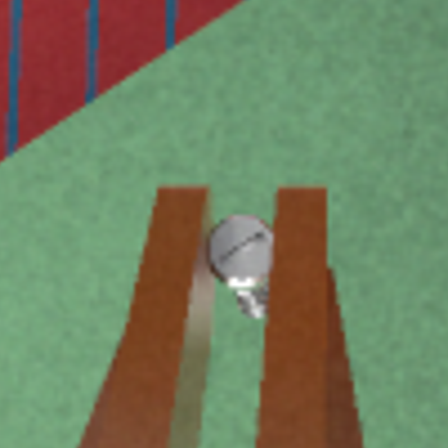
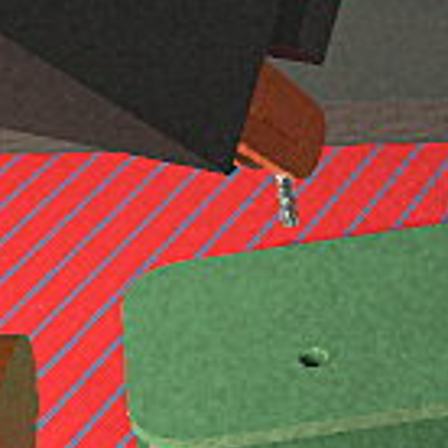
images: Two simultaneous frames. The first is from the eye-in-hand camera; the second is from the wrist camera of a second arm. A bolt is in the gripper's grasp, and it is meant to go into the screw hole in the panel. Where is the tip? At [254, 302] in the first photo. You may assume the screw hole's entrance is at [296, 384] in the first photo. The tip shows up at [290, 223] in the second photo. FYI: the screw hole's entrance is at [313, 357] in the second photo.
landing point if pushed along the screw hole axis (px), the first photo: [261, 353]
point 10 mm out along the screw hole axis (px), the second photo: [308, 314]
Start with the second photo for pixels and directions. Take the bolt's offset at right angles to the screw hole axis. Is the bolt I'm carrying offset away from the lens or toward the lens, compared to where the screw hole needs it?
It's offset away from the lens.
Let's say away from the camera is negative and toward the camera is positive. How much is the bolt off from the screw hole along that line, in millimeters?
-4.6 mm
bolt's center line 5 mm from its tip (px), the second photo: [287, 199]
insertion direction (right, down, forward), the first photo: [-0.03, 0.21, 0.98]
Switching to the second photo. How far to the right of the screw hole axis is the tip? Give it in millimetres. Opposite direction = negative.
-1.3
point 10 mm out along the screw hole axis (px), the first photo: [295, 369]
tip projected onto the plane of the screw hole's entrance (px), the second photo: [304, 342]
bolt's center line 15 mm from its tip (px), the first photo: [245, 262]
